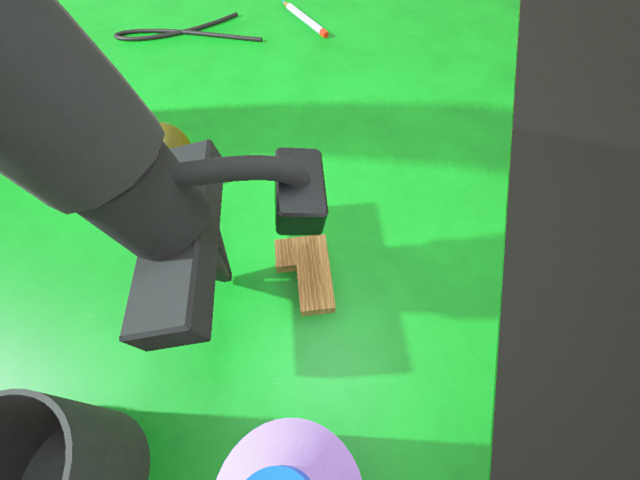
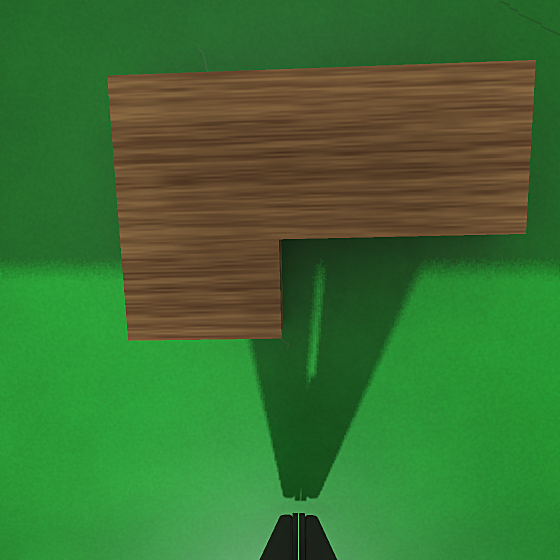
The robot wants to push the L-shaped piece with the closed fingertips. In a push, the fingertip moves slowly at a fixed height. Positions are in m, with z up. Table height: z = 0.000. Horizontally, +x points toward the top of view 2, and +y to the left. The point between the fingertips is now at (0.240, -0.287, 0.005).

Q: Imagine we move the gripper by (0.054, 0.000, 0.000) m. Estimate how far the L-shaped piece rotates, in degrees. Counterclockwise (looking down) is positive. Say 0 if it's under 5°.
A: 0

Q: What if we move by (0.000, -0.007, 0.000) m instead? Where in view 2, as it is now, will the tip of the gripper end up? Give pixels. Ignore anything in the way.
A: (333, 526)

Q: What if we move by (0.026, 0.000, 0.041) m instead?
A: (300, 554)
